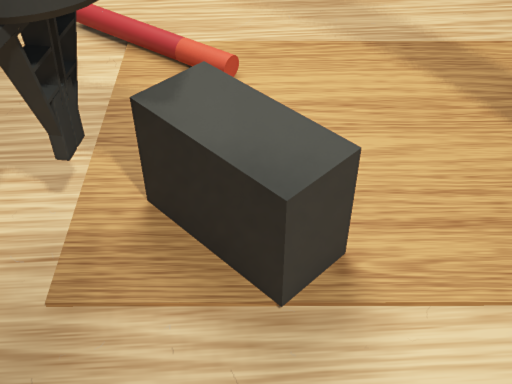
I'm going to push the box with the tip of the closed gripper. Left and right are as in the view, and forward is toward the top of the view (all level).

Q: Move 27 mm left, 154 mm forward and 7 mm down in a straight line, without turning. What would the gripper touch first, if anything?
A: Nothing
